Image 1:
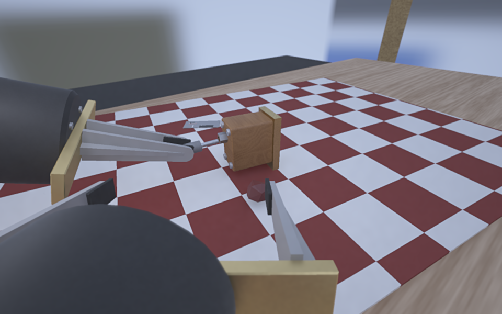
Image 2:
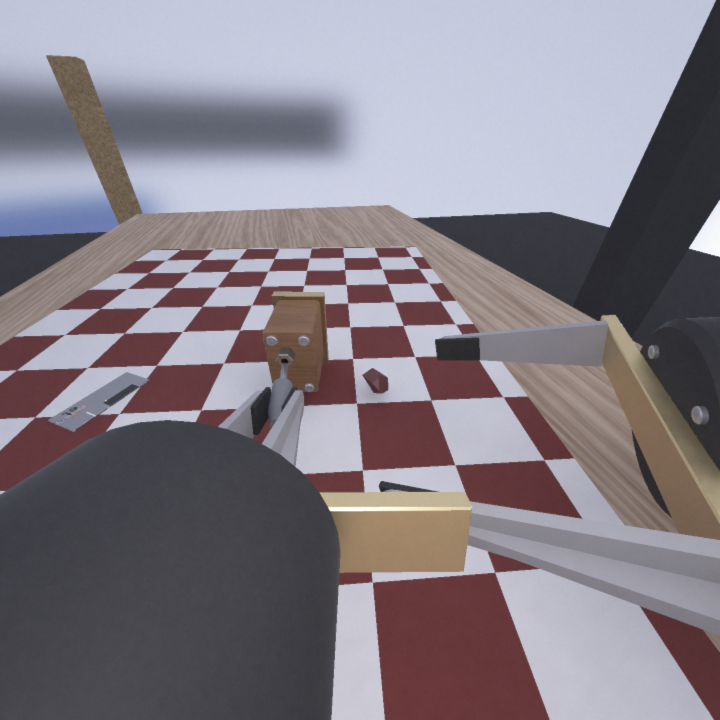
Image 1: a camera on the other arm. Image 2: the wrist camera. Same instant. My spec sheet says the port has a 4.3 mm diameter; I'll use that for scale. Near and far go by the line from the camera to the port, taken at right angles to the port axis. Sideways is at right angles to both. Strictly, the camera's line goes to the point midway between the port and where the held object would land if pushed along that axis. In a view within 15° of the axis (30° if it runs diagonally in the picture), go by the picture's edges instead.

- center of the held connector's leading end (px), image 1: (218, 140)
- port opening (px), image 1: (218, 138)
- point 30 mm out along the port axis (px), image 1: (186, 145)
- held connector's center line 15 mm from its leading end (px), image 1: (203, 144)
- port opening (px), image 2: (284, 361)
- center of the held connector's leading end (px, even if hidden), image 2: (285, 365)
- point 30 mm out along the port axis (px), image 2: (273, 397)
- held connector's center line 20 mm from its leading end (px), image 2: (282, 388)
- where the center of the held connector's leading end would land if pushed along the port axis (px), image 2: (285, 364)
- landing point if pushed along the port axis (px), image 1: (219, 140)

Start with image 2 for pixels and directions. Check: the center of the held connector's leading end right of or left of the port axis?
right

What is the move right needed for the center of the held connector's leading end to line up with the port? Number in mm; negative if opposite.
-0.9

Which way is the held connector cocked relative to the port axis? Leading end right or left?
left

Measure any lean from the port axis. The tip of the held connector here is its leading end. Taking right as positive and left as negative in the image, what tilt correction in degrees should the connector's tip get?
6°

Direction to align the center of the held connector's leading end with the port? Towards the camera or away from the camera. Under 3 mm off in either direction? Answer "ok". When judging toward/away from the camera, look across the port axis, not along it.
ok

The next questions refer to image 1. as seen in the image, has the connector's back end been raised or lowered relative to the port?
it's been lowered.

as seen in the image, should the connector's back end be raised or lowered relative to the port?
it should be raised.

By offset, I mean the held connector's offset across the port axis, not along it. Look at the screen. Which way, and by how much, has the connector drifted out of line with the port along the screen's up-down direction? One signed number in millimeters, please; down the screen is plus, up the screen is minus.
+2.1 mm

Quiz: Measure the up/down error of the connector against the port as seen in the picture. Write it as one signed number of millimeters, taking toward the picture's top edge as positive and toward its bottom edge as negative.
-2.1 mm
